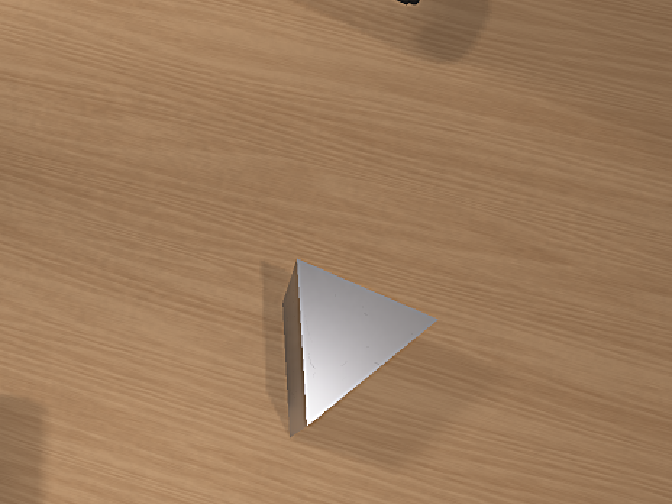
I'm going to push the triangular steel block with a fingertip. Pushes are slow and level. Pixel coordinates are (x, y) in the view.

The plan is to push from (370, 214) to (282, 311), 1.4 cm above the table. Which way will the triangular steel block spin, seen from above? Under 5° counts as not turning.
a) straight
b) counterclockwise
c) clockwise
b
